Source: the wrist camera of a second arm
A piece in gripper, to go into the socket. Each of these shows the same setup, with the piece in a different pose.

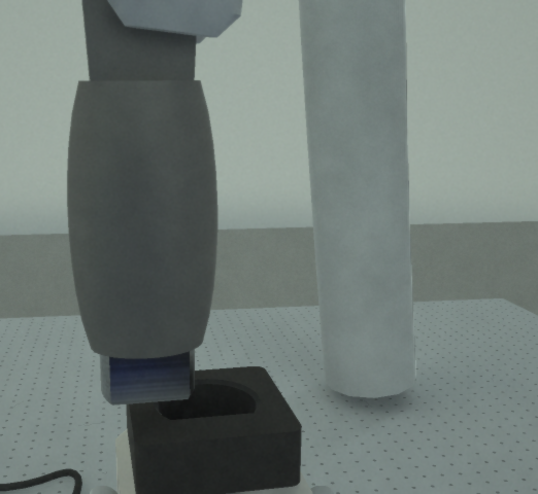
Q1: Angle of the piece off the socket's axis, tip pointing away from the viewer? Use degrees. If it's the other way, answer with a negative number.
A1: 0
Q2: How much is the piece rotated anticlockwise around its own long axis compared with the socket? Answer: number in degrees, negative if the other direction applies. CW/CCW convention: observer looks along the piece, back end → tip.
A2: 0

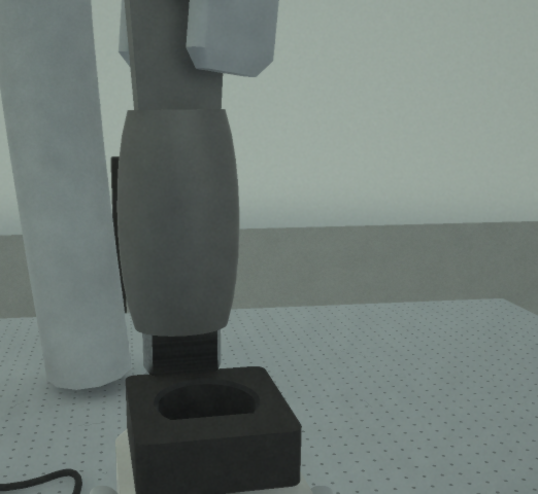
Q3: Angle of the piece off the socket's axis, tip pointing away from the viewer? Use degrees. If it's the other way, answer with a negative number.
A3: -2
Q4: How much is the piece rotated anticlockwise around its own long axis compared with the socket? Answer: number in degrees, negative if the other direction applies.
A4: 1

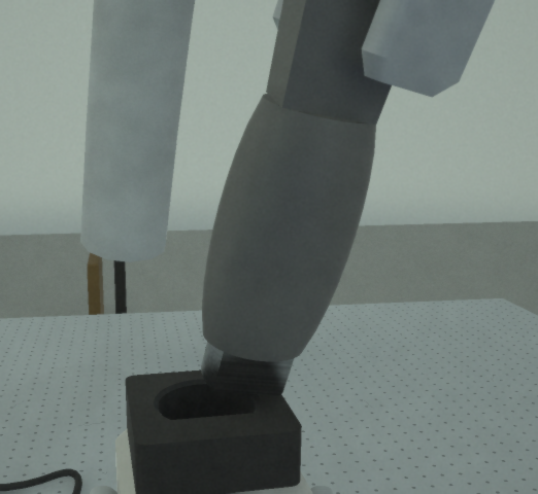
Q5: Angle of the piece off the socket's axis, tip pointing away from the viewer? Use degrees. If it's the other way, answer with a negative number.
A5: 11
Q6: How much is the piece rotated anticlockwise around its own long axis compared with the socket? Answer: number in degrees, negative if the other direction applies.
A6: 2

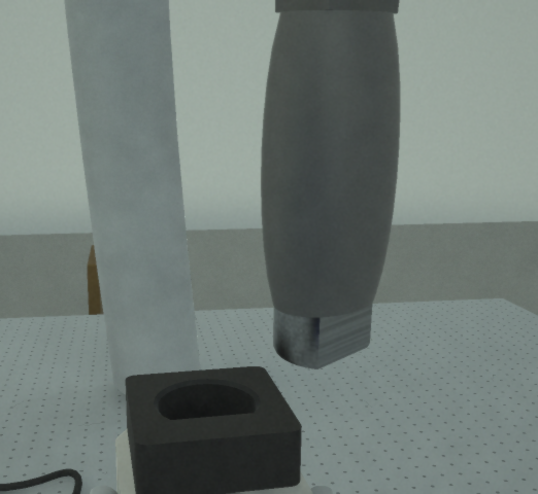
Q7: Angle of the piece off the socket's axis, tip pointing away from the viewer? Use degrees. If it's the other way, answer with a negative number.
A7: 3
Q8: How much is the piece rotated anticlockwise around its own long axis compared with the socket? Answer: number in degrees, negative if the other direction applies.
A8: 31
